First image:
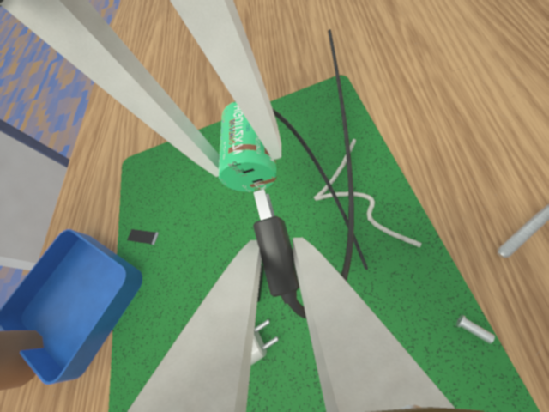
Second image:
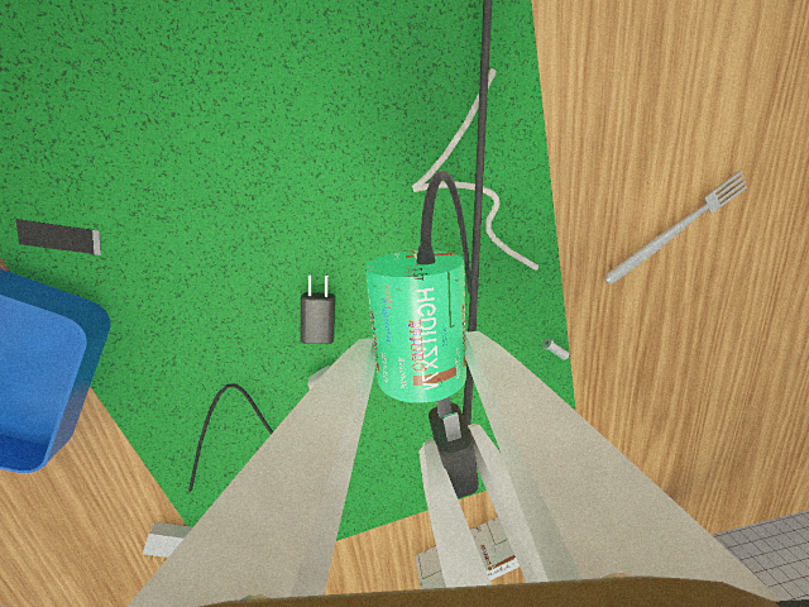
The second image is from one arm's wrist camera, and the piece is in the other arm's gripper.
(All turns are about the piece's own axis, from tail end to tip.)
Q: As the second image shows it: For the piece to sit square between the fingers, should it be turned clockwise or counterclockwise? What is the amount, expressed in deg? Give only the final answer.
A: counterclockwise, 10°
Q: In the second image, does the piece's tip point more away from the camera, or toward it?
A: toward
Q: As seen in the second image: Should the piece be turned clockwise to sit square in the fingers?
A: no
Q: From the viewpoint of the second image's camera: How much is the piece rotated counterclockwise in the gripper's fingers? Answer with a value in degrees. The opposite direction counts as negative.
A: -10
